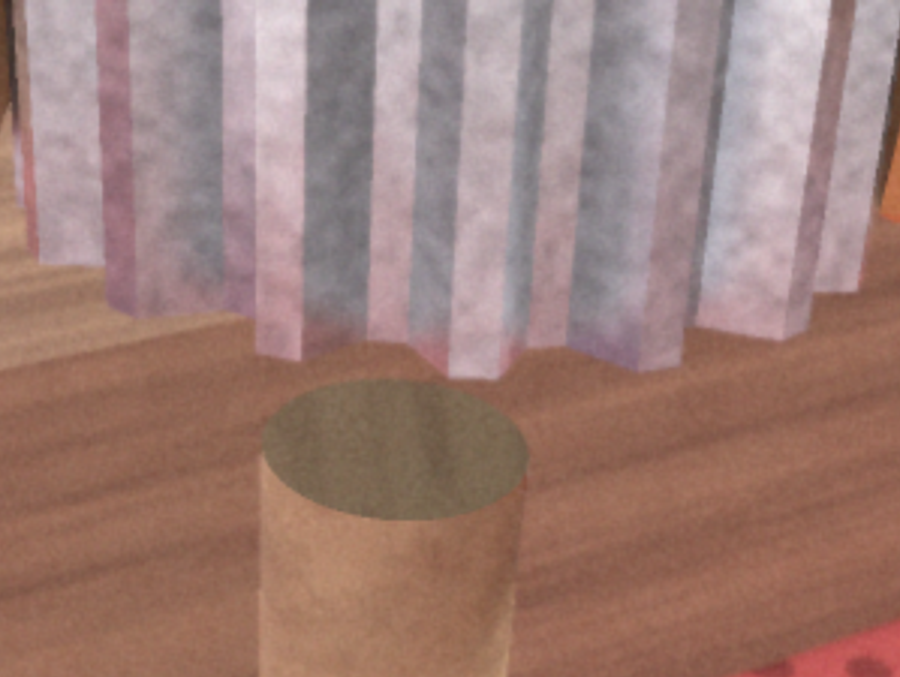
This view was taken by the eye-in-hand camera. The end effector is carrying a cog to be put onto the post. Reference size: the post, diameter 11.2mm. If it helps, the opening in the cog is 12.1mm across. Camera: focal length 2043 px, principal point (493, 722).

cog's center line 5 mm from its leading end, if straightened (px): (454, 91)
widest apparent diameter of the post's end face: 268 px
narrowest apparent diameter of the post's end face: 141 px
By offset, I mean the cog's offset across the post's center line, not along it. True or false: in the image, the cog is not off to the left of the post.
True
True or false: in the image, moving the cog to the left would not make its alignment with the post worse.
True
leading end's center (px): (445, 216)
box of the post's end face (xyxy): [262, 379, 529, 520]
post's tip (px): (396, 446)
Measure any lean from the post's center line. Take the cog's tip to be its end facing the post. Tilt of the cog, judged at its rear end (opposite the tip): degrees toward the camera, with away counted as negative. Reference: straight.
-7°
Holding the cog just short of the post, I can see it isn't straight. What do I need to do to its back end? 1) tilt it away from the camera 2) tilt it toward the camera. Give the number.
2
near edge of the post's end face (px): (390, 520)
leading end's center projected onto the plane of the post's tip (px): (429, 448)
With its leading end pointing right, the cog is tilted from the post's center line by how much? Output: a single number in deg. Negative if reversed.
1
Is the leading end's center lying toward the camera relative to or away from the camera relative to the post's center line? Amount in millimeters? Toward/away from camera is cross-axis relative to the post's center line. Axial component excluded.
0.0 mm
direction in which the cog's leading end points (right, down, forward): [-0.06, 0.85, 0.52]
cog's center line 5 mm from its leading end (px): (452, 85)
